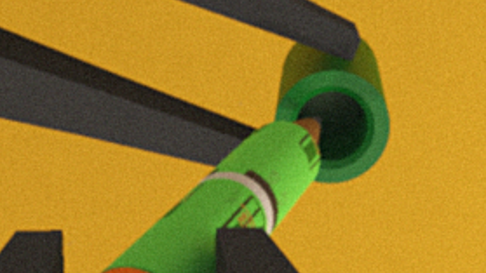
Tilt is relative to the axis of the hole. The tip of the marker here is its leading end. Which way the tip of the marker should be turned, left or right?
It should be turned to the left.
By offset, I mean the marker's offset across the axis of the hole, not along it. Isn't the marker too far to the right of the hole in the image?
No
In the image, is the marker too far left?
Yes
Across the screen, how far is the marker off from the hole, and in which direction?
3.3 mm to the left
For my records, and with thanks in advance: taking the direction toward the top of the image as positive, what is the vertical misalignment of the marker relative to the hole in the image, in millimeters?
+2.5 mm
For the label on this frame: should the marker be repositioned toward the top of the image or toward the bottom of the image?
Bottom
